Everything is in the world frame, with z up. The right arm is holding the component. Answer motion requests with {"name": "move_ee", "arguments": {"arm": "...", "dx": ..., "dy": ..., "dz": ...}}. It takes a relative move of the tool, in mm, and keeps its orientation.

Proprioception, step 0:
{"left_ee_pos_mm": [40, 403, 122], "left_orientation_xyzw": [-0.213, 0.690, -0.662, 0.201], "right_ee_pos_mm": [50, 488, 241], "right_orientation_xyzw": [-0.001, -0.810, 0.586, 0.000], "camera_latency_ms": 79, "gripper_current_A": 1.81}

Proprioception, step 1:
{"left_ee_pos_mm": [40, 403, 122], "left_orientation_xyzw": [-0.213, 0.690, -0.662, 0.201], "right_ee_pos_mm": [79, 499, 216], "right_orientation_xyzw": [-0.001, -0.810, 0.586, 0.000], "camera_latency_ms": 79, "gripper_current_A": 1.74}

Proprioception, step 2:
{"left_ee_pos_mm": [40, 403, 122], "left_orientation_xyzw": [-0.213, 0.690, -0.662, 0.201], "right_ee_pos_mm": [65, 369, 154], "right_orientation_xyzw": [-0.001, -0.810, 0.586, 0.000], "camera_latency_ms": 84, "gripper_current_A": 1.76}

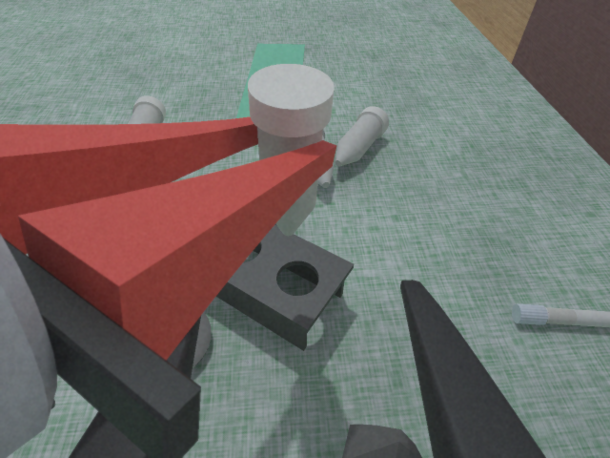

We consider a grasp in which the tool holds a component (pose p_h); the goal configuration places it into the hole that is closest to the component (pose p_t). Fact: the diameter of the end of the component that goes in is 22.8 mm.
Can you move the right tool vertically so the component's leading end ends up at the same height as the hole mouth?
{"name": "move_ee", "arguments": {"arm": "right", "dx": 0, "dy": 0, "dz": -44}}

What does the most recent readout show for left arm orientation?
[-0.213, 0.690, -0.662, 0.201]

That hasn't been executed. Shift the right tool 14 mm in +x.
{"name": "move_ee", "arguments": {"arm": "right", "dx": 14, "dy": 0, "dz": 0}}
